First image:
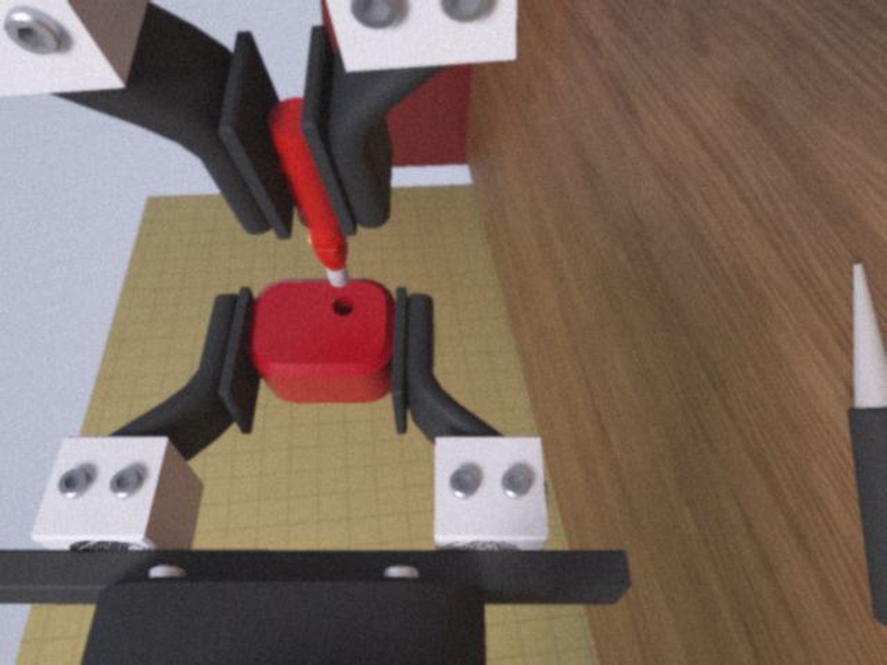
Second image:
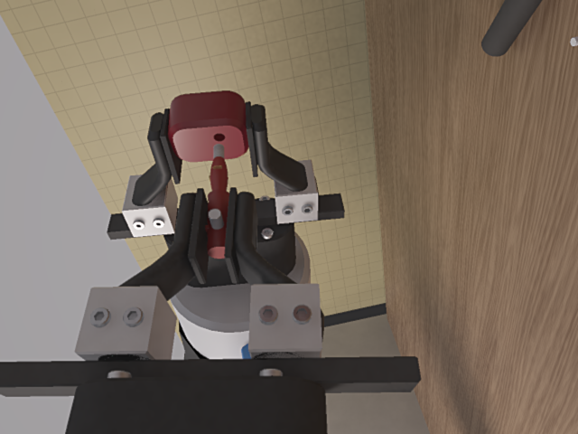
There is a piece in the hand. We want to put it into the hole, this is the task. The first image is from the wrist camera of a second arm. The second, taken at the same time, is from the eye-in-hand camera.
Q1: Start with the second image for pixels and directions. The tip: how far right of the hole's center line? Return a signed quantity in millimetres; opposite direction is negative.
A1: -0.2
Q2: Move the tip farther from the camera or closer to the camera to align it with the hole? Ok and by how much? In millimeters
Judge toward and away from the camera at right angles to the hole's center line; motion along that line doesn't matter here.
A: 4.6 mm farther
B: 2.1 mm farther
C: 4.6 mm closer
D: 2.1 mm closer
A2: B
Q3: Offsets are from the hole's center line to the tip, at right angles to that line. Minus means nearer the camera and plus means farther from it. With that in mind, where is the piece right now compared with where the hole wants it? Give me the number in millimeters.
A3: -2.1 mm
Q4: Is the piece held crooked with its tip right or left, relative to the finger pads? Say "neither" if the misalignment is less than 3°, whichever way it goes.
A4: left
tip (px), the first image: x=339, y=278
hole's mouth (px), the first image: x=343, y=306
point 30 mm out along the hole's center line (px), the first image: x=316, y=213
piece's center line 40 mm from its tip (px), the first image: x=296, y=124
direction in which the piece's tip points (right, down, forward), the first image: [0.01, 0.43, 0.90]
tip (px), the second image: x=218, y=147
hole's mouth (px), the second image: x=219, y=137
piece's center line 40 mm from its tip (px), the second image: x=219, y=248
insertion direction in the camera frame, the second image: [-0.09, -0.82, 0.56]
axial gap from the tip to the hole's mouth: 6.7 mm
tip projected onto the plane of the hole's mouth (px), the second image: x=218, y=133
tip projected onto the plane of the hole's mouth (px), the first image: x=344, y=296
